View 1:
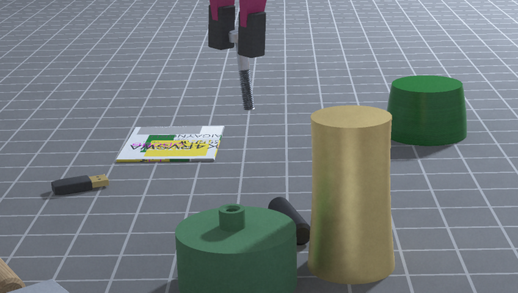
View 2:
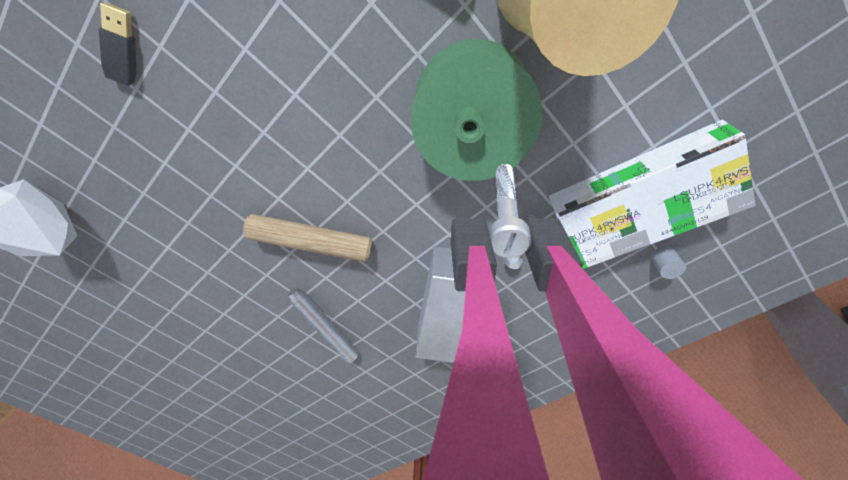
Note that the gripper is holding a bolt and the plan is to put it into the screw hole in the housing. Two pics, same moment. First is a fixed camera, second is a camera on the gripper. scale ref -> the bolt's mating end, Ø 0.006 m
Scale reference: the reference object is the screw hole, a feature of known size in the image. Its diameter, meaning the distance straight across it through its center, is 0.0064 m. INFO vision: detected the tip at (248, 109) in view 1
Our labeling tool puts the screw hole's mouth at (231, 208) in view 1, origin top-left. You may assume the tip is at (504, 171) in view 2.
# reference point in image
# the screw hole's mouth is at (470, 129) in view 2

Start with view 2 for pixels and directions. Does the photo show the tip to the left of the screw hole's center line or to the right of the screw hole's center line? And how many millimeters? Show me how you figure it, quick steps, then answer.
Tip at (504, 171), screw hole at (470, 129)
Gap along the axis ≈ 54.5 mm
Pushed straight in, it lands at (491, 117)
Its miss has a component of 23.3 px right
Scale that way ≈ 2.2 px/mm
Offset = 23.3 / 2.2 = 10.6 mm
Final answer: 10.6 mm right
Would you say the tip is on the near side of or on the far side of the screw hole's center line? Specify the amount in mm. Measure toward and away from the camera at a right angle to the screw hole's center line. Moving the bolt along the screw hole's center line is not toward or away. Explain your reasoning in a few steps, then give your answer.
View 2: tip at (504, 171), screw hole at (470, 129)
View 1: tip at (248, 109), screw hole at (231, 208)
Let g be the gap along the axis, d the offset away from view 2's camera, and s the offset to the right in view 2
s ≈ 10.6 mm
In view 2 it looks 15.8 mm out along the axis: 0.36 g + 0.93 d - 0.07 s = 15.8
In view 1 it looks 49.5 mm out along the axis: 0.93 g - 0.31 d - 0.2 s = 49.5
Solving: g = 54.4 mm, d = -3.3 mm
Final answer: 3.3 mm to the near side
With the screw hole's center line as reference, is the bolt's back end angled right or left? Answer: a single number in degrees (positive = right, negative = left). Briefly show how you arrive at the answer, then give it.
Tip at (504, 171)
30 mm back along its center line: (508, 221)
If it were straight, that would be at (515, 218)
The difference has a component of 7.9 px left
At about 3.51 px/mm, that's 7.9 / 3.51 = 2.3 mm
Its back end leans asin(2.3 / 30) = 4° that way, so its tip points right
Final answer: -4
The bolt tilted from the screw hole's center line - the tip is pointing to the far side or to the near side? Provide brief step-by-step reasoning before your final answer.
If it were straight, the bolt would be seen about 28° from end-on
It's seen about 29° from end-on
Its back end leans 29 - 28 = 1° to the far side, so its tip points to the near side
Final answer: near side
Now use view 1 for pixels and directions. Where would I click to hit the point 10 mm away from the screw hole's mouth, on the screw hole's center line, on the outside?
(231, 190)
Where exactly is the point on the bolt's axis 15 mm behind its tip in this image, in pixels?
(245, 80)
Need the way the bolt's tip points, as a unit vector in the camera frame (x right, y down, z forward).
[0.11, 0.95, 0.29]
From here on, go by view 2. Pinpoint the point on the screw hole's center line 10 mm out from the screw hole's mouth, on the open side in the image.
(470, 137)
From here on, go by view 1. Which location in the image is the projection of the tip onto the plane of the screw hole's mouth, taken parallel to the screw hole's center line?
(252, 209)
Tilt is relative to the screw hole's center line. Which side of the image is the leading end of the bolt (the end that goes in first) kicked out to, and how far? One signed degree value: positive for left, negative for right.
-5°
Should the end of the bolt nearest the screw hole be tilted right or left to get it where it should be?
left
